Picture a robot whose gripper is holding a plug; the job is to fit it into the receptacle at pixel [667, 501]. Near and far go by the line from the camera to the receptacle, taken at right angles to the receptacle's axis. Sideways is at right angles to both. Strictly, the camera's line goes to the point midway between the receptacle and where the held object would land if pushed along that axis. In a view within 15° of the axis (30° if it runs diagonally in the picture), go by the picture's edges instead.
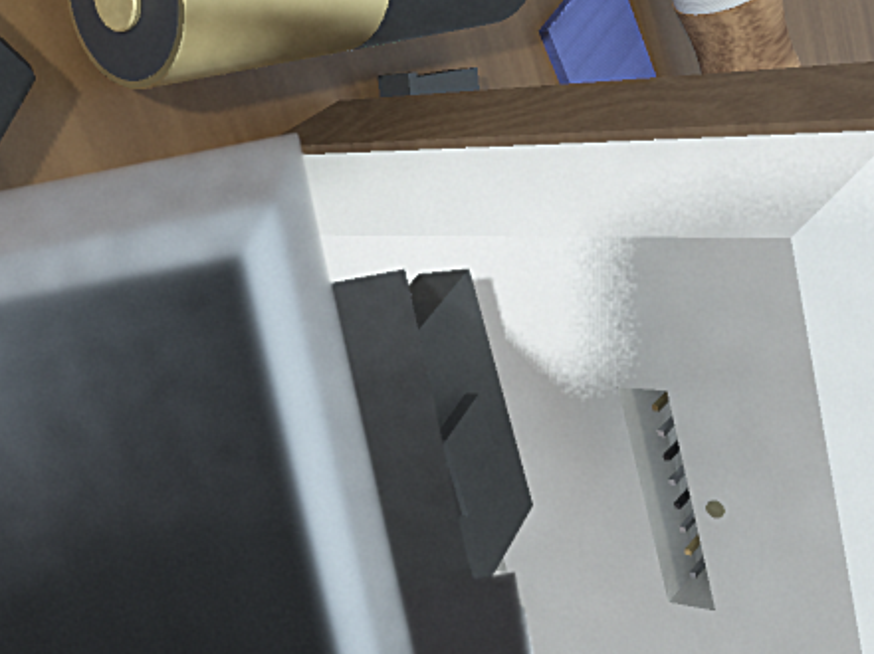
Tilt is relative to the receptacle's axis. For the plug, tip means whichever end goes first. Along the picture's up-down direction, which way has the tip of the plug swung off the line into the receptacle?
Upward

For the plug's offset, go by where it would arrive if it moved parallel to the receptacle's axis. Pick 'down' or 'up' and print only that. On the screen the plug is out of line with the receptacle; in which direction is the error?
up

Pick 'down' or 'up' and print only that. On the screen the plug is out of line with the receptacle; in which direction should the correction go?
down

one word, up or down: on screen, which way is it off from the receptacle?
up

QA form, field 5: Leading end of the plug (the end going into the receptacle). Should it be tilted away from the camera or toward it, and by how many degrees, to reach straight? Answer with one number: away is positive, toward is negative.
-12°

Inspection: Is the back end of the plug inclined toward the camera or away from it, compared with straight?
The back end is inclined 12° toward the camera.

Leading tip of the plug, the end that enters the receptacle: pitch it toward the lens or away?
Toward the lens

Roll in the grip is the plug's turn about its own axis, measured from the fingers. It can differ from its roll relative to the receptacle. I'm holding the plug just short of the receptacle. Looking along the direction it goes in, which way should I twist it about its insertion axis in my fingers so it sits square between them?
Clockwise
